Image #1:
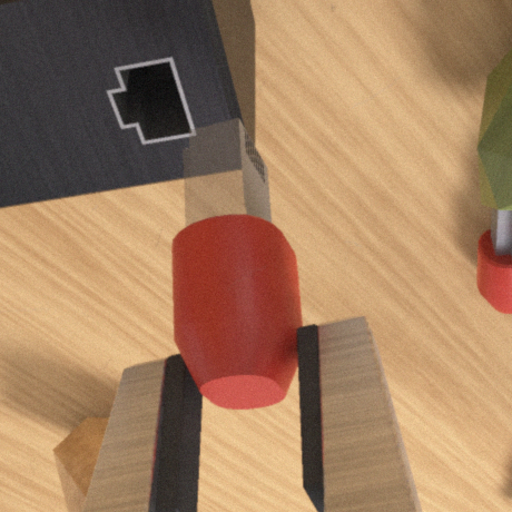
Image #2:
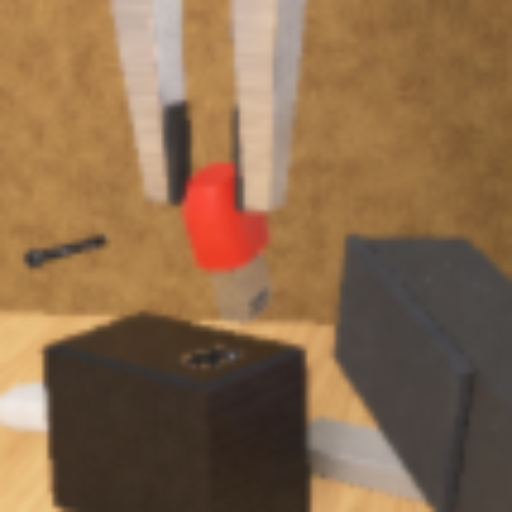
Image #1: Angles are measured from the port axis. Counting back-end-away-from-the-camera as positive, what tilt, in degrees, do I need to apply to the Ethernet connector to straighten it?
-16 degrees
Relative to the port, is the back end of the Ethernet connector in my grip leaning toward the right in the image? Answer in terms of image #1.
Yes
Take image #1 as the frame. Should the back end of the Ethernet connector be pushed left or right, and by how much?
Left, 5°
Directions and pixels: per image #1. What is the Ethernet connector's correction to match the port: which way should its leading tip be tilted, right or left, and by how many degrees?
Right, 5 degrees
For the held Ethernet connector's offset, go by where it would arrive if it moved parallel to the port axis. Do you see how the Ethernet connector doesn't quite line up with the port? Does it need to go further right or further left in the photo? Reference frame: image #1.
It needs to go further left.
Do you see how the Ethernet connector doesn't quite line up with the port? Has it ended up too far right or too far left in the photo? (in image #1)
It's ended up too far right.
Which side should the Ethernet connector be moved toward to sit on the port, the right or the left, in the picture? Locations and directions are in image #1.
left
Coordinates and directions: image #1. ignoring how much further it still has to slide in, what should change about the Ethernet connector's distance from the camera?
make it farther
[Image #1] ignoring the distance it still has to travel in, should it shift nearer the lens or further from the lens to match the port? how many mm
further from the lens, 3.4 mm
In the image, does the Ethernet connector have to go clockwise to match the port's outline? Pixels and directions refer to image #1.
Yes.
